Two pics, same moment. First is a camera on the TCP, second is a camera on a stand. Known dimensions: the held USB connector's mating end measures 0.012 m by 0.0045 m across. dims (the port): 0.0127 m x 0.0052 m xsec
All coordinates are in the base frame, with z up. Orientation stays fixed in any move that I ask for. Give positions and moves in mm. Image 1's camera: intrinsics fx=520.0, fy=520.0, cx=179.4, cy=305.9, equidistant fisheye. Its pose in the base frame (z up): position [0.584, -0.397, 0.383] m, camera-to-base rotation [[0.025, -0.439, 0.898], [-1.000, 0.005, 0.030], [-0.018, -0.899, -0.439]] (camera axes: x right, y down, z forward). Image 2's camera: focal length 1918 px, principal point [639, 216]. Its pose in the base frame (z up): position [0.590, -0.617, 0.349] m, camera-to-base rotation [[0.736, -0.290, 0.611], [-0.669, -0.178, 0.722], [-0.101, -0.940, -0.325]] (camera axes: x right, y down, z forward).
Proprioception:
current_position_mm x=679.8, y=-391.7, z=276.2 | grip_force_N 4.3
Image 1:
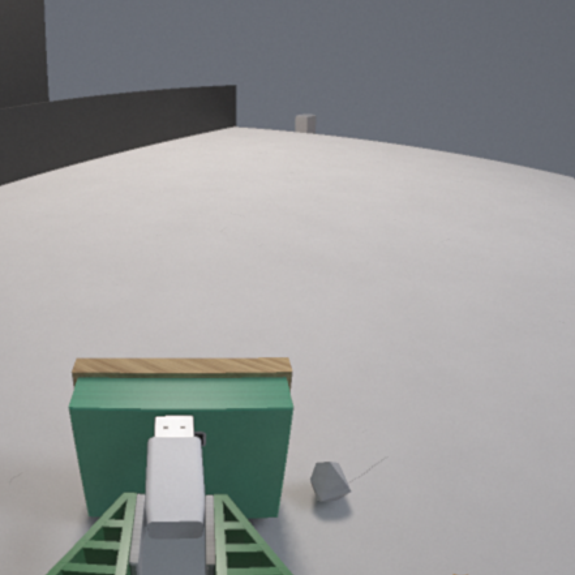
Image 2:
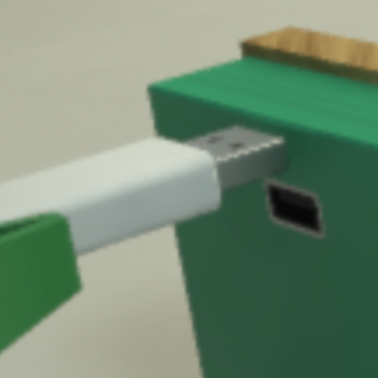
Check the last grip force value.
4.3 N
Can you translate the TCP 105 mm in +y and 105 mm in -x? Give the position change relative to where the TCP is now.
x=-105.0, y=105.0, z=0.0
